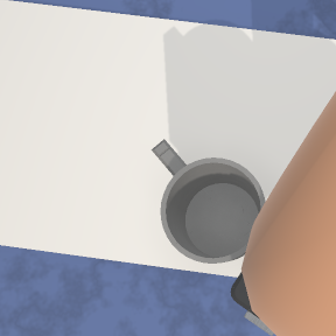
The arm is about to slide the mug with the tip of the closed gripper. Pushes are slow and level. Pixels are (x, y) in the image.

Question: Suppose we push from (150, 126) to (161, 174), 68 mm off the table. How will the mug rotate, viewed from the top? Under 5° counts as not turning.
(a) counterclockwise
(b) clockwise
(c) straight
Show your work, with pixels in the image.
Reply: In the image, it goes mostly down.
The center of mass is at (213, 209).
The push's line passes left of the center of mass.
Pushing down, left of the center of mass, turns it counterclockwise.
Answer: a
